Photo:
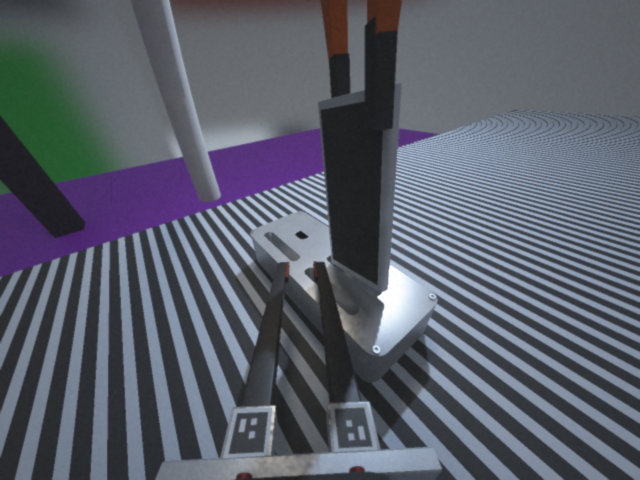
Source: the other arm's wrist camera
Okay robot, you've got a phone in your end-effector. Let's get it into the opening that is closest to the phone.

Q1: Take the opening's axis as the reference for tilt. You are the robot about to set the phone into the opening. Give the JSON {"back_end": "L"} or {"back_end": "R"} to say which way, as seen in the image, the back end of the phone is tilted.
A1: {"back_end": "L"}
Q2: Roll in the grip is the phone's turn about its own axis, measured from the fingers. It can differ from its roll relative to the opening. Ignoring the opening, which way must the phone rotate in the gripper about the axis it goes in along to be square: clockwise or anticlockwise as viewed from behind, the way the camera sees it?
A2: clockwise
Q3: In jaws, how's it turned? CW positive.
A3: -22°
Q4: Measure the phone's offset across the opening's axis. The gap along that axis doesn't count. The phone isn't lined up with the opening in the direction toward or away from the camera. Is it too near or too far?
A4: Too near
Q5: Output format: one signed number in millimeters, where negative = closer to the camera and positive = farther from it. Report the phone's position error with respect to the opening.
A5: -4
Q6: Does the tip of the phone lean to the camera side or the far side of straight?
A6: It leans to the camera side, by 8°.
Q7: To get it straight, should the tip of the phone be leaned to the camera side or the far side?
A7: Lean it 8° to the far side.
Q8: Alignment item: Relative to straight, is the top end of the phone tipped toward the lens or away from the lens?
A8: The top end is tipped 8° away from the lens.
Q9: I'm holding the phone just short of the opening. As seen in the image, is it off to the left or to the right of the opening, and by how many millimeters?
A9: To the right, 4 mm
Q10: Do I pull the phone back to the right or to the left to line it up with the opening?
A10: left
